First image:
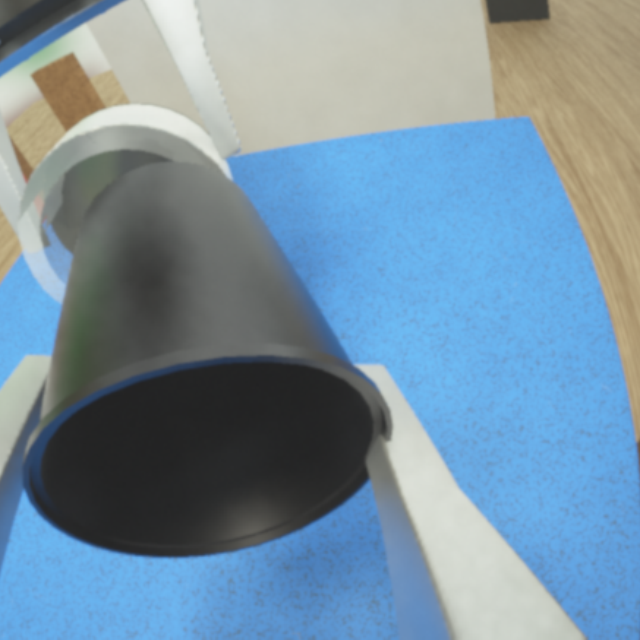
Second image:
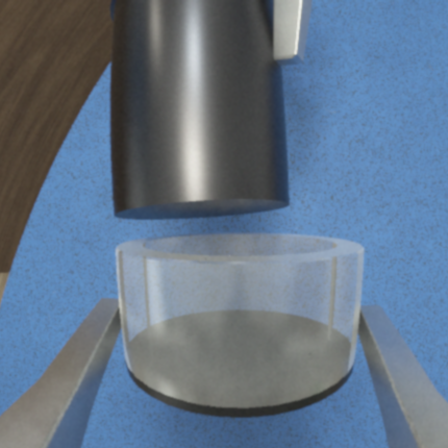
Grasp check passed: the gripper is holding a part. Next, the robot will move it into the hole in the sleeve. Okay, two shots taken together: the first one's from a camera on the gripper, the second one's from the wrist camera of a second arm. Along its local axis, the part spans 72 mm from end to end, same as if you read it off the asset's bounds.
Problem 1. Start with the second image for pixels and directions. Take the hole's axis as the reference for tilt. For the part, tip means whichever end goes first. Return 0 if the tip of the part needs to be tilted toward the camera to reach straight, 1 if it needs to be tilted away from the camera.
1
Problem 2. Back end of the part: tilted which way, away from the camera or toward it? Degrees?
Away from the camera, 5.9°
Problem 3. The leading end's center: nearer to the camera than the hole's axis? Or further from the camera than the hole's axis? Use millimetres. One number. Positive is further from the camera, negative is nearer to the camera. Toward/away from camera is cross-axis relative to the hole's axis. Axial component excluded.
6
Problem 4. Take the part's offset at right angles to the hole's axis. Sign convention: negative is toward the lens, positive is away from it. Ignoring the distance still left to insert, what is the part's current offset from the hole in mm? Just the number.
6
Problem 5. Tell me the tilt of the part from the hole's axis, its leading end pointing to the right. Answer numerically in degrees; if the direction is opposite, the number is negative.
3.4
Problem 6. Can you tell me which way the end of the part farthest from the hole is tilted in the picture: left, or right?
Left
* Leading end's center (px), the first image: (170, 249)
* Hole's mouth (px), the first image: (128, 237)
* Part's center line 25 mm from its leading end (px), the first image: (180, 305)
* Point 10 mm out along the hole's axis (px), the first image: (125, 254)
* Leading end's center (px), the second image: (201, 211)
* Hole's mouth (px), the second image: (239, 241)
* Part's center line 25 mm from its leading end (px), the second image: (197, 128)
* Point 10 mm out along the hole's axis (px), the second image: (240, 205)
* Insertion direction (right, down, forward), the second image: [0.00, 0.99, 0.13]
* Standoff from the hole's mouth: 8 mm
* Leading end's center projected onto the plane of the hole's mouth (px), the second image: (202, 240)
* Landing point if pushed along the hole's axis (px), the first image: (171, 235)
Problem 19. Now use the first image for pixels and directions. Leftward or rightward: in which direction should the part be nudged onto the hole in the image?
Leftward
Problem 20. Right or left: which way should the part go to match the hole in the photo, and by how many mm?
Left, 12 mm
